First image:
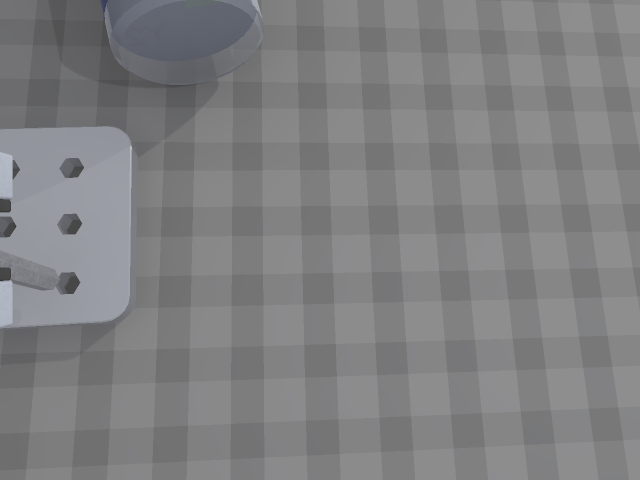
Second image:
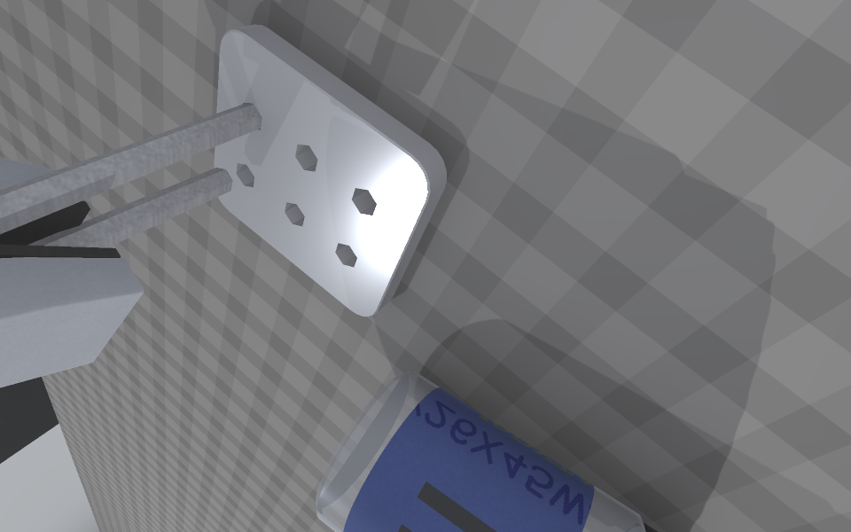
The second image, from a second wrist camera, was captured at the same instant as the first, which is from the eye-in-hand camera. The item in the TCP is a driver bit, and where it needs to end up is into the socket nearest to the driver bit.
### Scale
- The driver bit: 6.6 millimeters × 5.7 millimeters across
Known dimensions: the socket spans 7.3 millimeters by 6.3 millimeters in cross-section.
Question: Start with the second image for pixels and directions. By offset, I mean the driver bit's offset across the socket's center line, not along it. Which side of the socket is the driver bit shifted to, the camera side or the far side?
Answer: The camera side, 1.9 mm.
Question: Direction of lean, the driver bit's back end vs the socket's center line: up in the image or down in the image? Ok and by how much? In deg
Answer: 1.2° up
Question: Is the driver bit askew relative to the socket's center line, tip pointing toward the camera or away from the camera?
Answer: away
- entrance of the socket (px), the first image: [67, 283]
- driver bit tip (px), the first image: [48, 280]
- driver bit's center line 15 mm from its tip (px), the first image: [19, 271]
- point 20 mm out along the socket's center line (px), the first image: [35, 272]
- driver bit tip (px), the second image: [225, 178]
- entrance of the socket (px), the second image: [245, 175]
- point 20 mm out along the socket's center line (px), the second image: [179, 206]
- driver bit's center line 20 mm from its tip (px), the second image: [153, 209]
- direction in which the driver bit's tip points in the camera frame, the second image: [0.52, -0.47, 0.72]
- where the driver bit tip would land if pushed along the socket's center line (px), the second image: [246, 168]
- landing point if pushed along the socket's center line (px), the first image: [58, 283]
